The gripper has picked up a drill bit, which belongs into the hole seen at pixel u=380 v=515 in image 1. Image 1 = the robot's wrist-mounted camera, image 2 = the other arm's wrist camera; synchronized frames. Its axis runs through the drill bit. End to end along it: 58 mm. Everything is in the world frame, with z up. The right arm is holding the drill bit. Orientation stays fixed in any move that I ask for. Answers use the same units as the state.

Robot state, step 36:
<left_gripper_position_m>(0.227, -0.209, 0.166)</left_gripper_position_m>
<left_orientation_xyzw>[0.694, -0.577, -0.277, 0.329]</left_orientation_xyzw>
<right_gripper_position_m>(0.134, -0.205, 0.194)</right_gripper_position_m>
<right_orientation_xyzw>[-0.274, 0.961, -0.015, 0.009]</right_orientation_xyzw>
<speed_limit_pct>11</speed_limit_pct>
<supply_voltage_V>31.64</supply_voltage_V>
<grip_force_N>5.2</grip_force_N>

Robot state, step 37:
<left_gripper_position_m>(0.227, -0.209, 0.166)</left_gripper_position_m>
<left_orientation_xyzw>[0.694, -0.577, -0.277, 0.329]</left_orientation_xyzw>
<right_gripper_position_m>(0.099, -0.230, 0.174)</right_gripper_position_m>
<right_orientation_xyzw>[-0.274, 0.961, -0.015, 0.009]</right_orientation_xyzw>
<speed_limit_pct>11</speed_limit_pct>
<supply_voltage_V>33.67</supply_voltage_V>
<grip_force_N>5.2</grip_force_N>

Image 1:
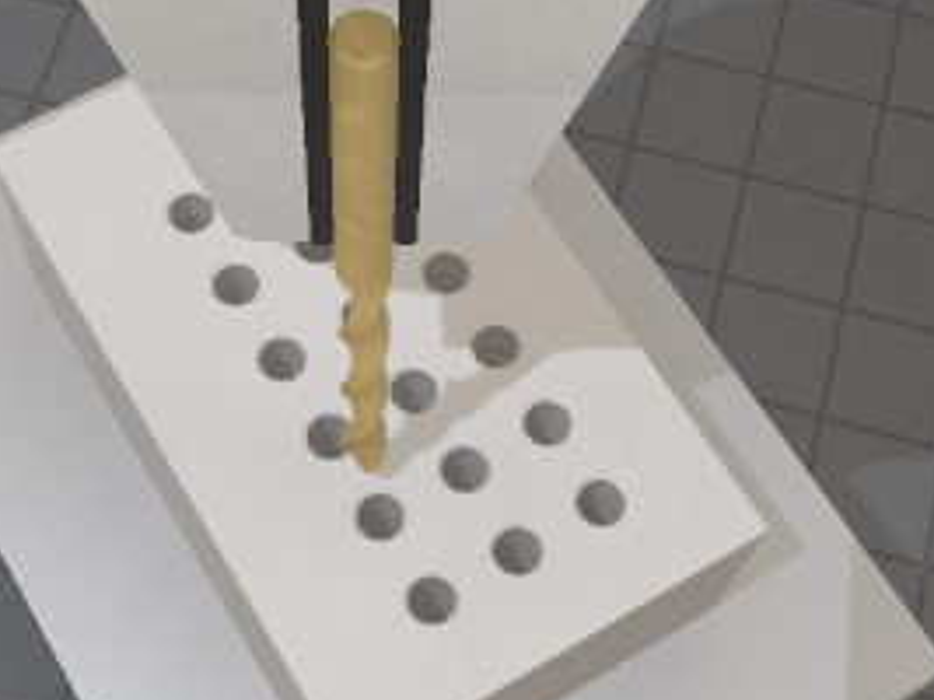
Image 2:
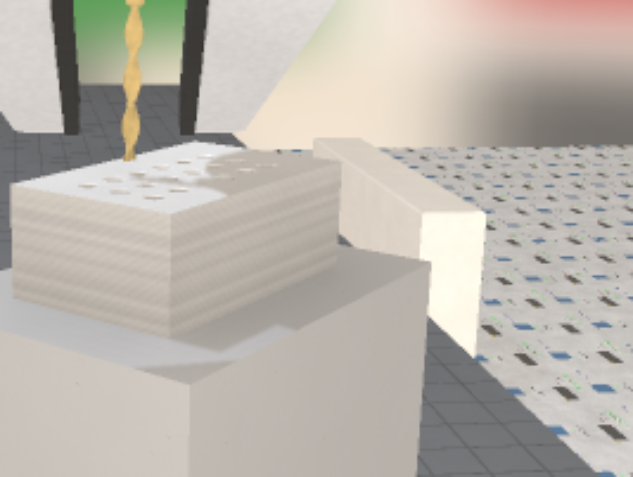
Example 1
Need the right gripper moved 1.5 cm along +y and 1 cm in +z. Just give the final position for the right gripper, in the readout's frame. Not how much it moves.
(0.099, -0.215, 0.184)

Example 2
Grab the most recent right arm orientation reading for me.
[-0.274, 0.961, -0.015, 0.009]

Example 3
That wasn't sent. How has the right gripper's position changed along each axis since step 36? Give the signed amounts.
(-0.035, -0.025, -0.020)
